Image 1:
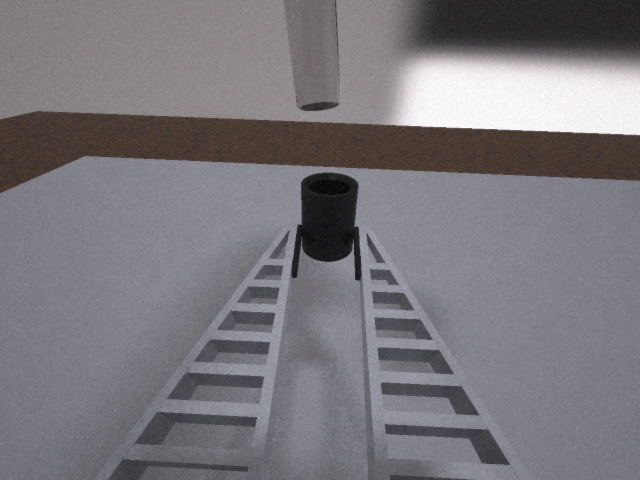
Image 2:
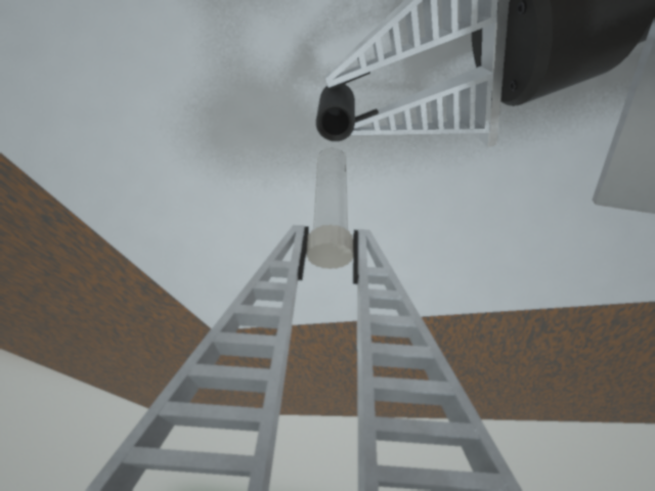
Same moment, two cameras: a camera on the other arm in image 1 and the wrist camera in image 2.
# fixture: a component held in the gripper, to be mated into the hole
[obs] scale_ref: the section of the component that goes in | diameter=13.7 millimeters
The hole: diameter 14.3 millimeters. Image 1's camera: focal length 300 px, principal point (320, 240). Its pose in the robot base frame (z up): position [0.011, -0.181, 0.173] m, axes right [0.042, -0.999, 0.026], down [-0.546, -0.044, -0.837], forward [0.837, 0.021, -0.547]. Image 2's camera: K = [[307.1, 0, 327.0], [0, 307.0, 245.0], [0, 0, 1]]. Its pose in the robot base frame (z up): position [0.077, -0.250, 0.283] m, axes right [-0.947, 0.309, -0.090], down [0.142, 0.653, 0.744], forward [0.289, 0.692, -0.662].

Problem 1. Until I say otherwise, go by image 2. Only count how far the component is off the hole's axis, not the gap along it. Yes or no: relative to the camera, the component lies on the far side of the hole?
Yes
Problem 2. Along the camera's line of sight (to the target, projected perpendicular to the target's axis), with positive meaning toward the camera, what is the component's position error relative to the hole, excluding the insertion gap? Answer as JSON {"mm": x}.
{"mm": -4.6}
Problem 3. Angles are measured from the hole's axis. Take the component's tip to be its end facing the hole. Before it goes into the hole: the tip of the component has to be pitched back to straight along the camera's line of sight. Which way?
Away from the lens
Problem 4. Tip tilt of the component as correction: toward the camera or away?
As correction, the tip should be tilted 6° away from the camera.
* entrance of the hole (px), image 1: (329, 183)
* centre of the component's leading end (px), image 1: (319, 106)
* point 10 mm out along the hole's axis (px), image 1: (330, 155)
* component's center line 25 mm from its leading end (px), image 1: (310, 3)
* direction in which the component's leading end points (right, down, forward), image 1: [0.09, 0.82, 0.57]
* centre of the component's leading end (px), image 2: (331, 158)
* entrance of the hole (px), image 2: (335, 123)
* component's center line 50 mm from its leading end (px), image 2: (330, 244)
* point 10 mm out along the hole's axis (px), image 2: (334, 133)
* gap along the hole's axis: 24.8 mm
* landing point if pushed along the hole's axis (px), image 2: (334, 132)
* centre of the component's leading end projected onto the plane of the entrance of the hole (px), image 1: (318, 181)
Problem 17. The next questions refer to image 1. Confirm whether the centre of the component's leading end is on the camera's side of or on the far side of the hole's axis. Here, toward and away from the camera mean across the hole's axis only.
far side
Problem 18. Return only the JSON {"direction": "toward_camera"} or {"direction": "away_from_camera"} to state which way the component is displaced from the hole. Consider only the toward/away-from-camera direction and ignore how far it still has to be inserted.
{"direction": "away_from_camera"}
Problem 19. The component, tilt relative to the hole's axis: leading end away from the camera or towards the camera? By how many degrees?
0°
